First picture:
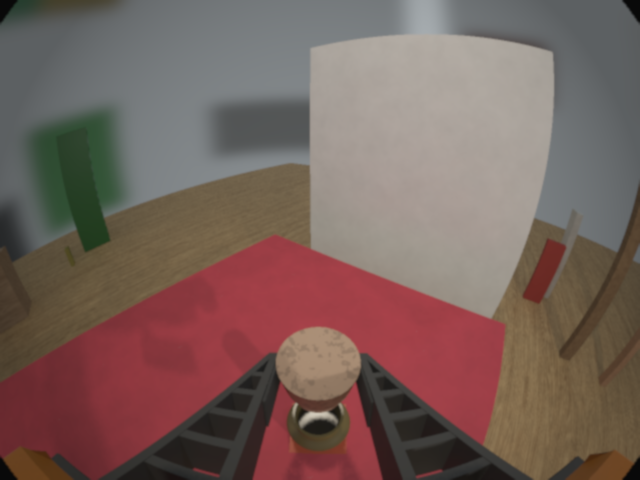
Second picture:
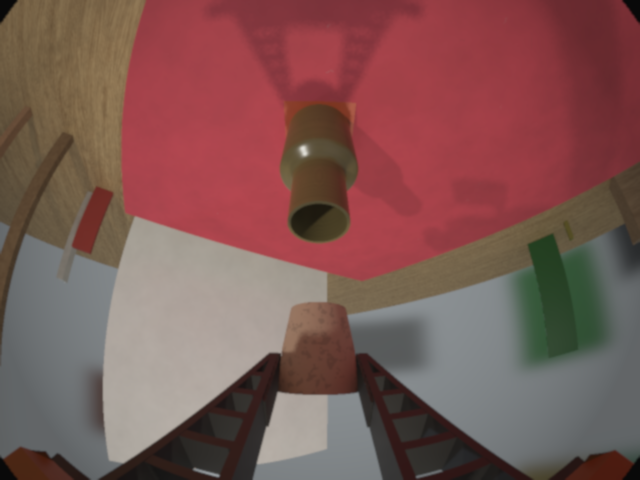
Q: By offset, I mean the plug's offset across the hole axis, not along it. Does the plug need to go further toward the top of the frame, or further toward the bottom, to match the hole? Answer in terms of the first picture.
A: Further toward the bottom
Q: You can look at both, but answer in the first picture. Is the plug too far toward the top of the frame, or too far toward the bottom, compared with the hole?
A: Too far toward the top
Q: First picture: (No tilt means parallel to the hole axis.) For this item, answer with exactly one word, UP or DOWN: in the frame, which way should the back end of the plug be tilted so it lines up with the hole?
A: DOWN
